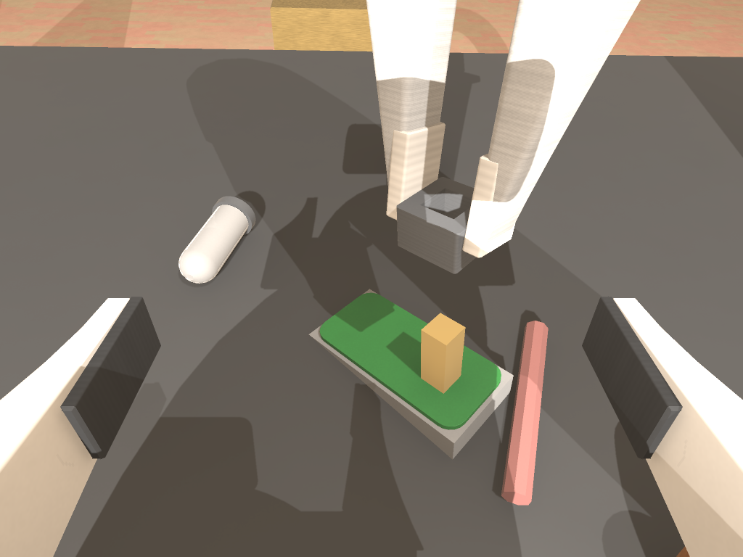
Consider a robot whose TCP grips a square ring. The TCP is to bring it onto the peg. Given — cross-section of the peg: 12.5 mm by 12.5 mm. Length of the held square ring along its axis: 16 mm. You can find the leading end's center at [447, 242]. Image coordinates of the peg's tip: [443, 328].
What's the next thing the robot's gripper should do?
It's lined up and straight, so slide it straight on.
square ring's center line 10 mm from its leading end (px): [448, 217]
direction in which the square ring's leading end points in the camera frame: [0.07, 0.75, 0.65]
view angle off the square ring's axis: 53°
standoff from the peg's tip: 43 mm
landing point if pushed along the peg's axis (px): [443, 327]
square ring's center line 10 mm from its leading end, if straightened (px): [448, 217]
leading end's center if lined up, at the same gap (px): [447, 243]
